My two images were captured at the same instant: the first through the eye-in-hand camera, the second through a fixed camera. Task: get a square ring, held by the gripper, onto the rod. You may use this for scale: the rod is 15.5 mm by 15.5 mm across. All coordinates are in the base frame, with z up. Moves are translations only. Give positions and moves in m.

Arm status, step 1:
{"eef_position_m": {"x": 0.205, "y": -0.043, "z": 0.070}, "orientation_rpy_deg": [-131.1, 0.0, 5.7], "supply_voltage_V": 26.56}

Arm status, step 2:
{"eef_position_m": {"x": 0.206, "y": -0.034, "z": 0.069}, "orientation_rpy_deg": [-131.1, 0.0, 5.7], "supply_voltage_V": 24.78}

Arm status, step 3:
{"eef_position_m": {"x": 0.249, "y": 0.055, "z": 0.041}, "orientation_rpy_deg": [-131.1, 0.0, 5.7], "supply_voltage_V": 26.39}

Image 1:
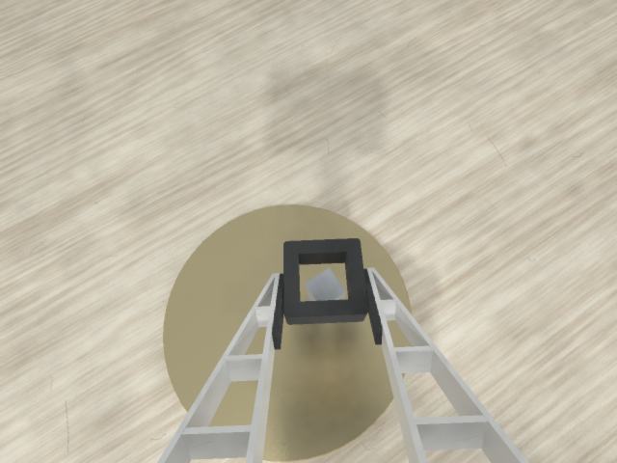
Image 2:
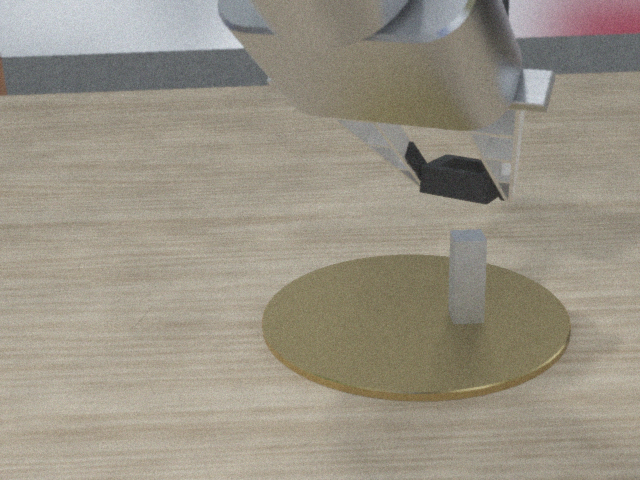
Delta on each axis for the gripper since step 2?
{"x": 0.043, "y": 0.089, "z": -0.028}

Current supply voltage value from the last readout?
26.39 V
